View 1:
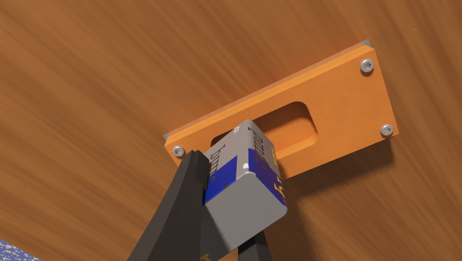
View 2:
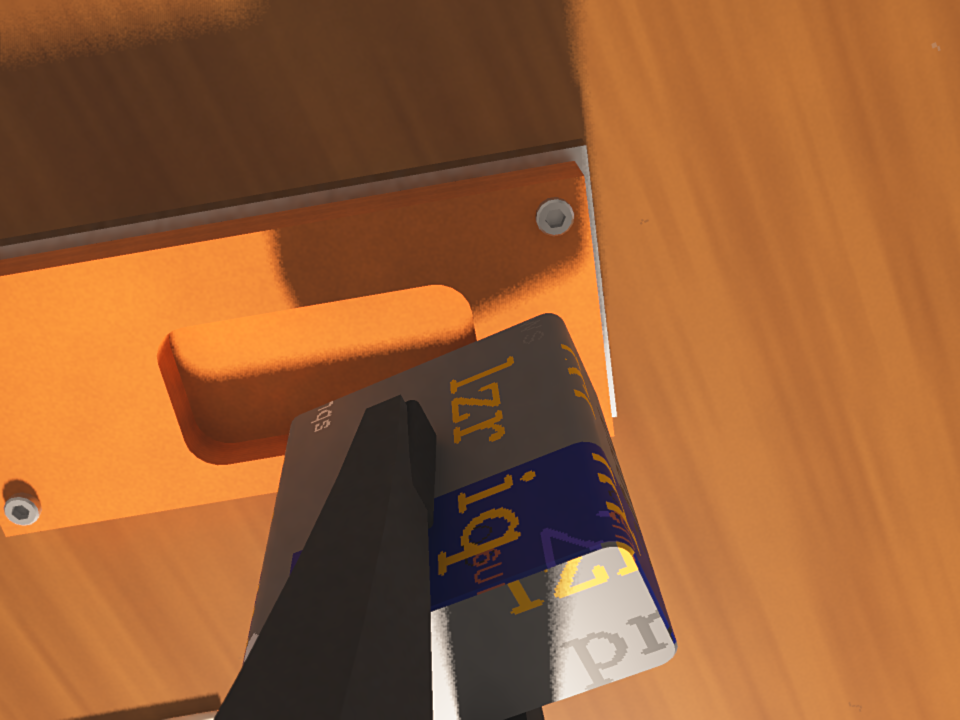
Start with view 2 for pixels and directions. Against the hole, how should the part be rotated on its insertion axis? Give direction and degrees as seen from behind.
Clockwise 15°
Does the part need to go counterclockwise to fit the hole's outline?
No
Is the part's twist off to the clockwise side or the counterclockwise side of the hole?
counterclockwise
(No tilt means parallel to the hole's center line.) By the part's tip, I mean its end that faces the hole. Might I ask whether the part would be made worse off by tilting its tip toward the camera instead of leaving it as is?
Yes
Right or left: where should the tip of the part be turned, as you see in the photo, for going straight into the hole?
right
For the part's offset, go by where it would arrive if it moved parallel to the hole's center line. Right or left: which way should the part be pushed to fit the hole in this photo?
It should be pushed to the left.
